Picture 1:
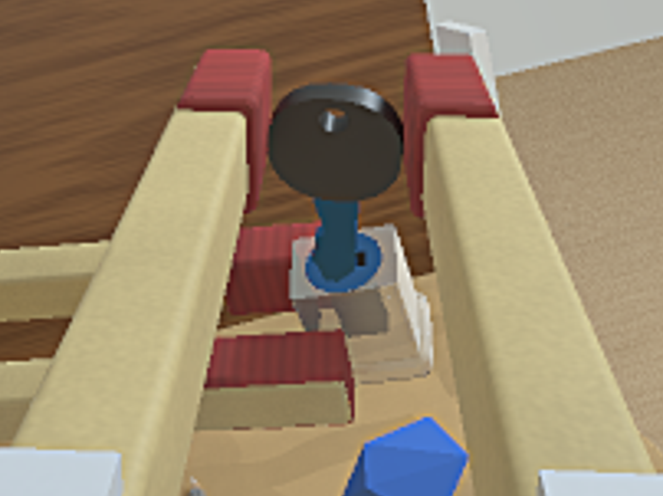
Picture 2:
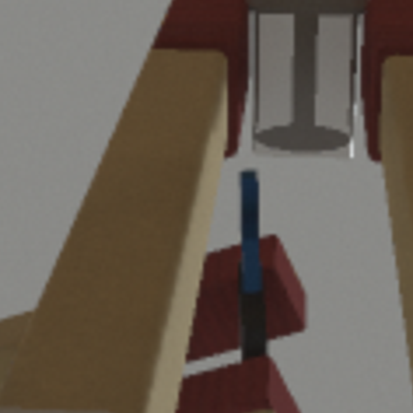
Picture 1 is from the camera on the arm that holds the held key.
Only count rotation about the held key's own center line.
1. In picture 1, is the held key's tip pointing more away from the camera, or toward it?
Away
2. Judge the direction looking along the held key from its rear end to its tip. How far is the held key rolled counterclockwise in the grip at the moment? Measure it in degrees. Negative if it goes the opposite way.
-6
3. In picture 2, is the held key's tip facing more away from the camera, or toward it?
Toward
